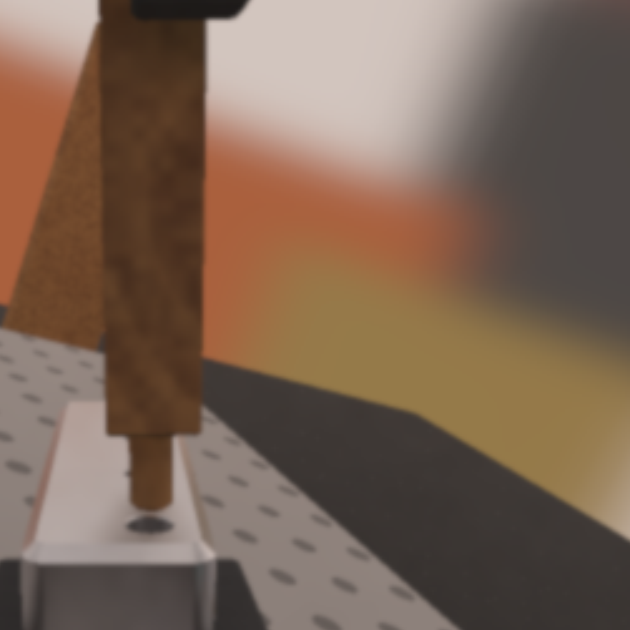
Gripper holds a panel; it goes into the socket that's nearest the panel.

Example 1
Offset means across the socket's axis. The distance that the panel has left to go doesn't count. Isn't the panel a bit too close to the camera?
Yes

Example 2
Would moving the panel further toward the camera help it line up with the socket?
No

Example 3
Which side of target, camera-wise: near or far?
Near.
